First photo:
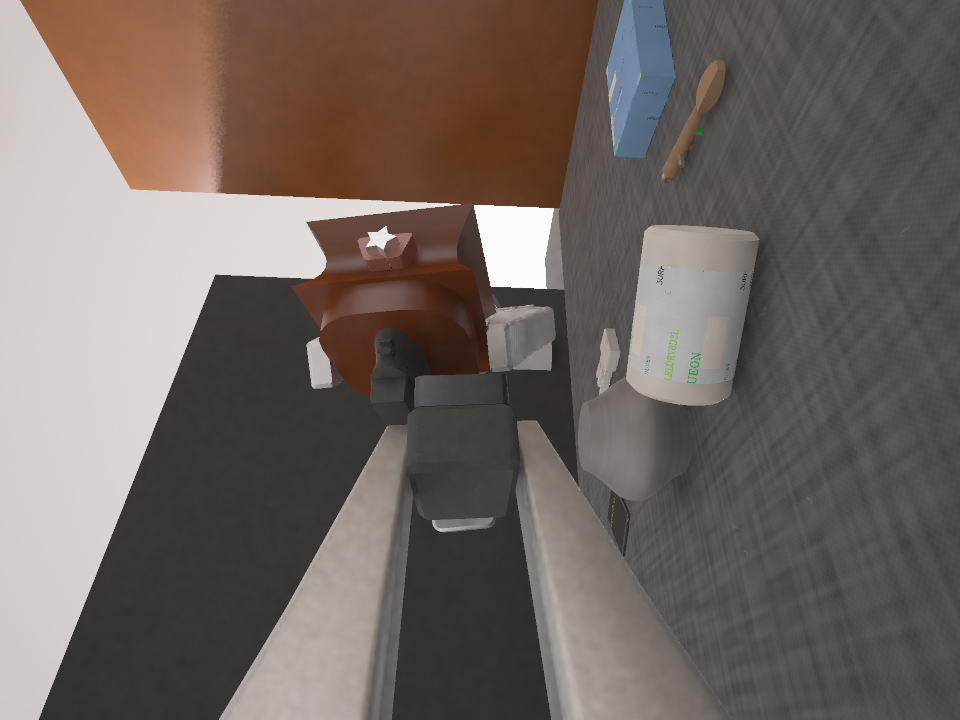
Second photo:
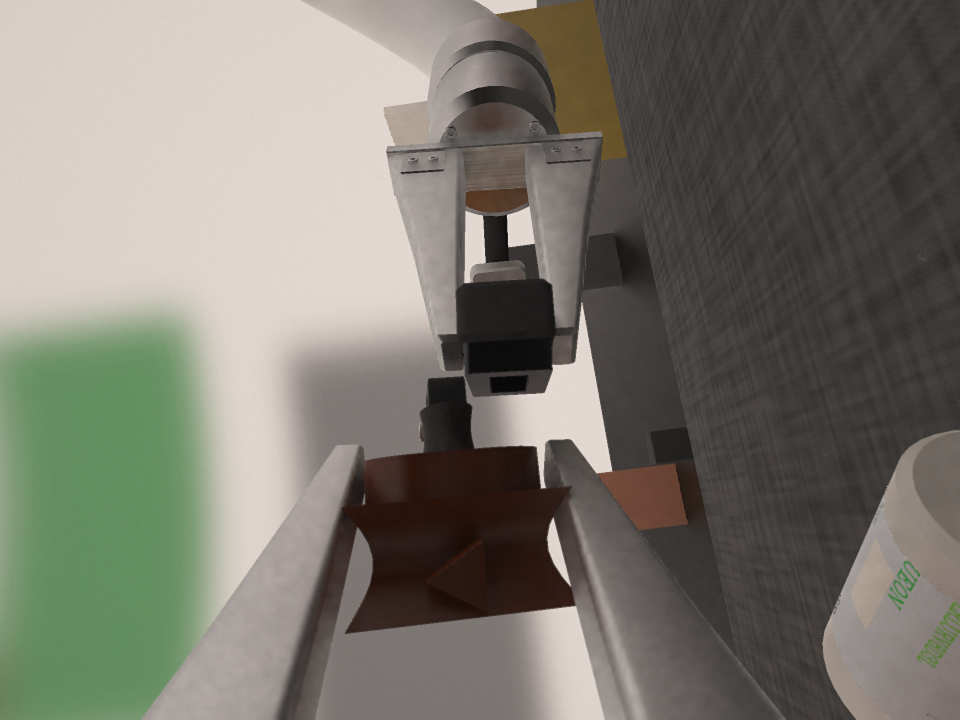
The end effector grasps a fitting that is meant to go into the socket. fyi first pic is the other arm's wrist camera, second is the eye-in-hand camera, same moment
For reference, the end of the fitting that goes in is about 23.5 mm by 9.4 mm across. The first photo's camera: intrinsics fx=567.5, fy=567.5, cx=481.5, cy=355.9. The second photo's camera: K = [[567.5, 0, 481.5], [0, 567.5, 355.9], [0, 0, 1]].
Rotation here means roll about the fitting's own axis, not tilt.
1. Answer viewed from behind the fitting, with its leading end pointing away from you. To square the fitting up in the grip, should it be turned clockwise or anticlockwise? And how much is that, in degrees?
4° anticlockwise

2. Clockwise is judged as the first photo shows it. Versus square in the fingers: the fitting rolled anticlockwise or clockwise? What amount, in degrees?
4° anticlockwise

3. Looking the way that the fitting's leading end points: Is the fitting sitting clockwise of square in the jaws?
yes
